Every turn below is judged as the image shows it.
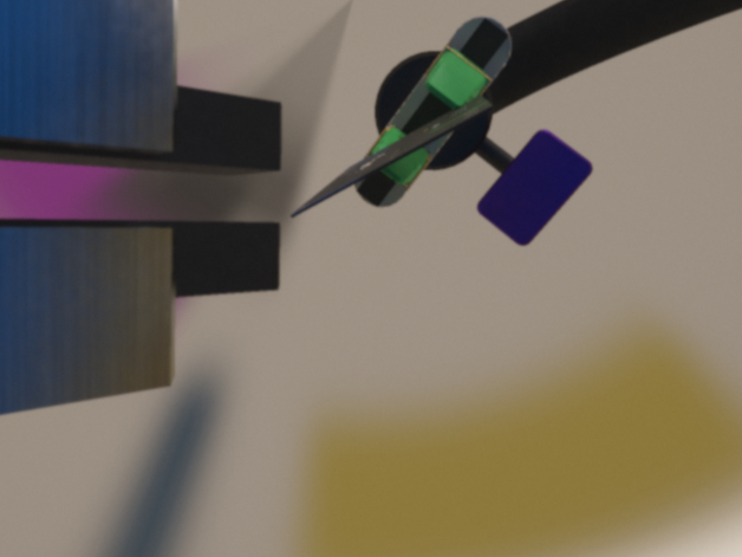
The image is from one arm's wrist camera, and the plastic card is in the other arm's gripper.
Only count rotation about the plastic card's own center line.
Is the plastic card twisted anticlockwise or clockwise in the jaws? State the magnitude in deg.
24° clockwise
